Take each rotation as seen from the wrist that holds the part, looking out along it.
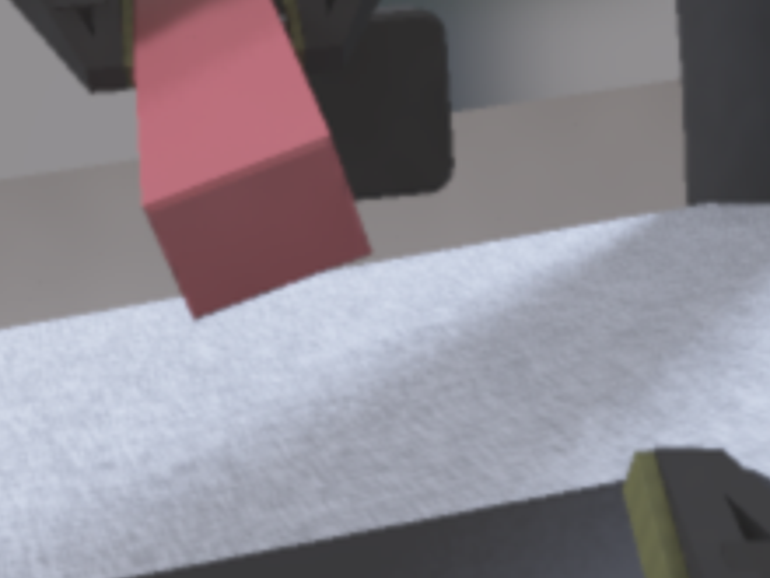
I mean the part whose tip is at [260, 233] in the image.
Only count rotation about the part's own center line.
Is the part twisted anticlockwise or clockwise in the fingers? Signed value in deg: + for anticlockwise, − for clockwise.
-16
